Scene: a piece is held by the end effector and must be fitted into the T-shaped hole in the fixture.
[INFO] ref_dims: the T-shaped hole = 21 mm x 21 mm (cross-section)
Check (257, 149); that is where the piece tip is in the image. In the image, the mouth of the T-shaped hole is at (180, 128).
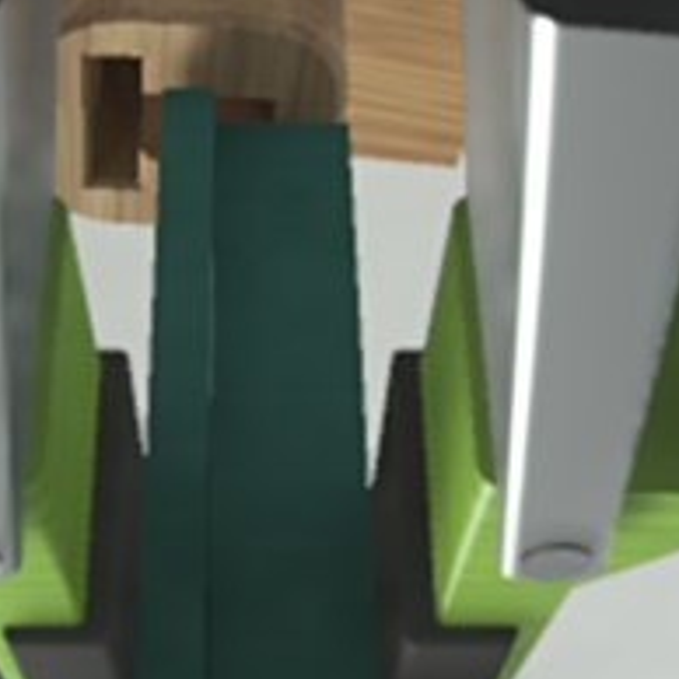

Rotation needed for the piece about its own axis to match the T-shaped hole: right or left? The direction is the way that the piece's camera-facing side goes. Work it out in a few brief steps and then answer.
Across its tip, its midline runs from (167, 150) to (347, 150)
Matched to the T-shaped hole, that would run from (167, 144) to (346, 156)
So it's rolled about 6° left
Answer: Right

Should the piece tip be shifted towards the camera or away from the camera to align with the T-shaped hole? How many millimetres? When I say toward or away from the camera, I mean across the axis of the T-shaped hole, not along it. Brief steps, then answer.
Tip at (257, 149), T-shaped hole at (180, 128)
Gap along the axis ≈ 1.3 mm
Pushed straight in, it lands at (257, 141)
Its miss has a component of 11.8 px away from the camera
Scale that way ≈ 5.91 px/mm
Offset = 11.8 / 5.91 = 2.0 mm
Answer: Towards, 2.0 mm

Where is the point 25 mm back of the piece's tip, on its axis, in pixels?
(258, 320)

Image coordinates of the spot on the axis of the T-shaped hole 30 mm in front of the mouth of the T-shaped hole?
(171, 336)

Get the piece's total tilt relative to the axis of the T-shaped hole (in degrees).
0°
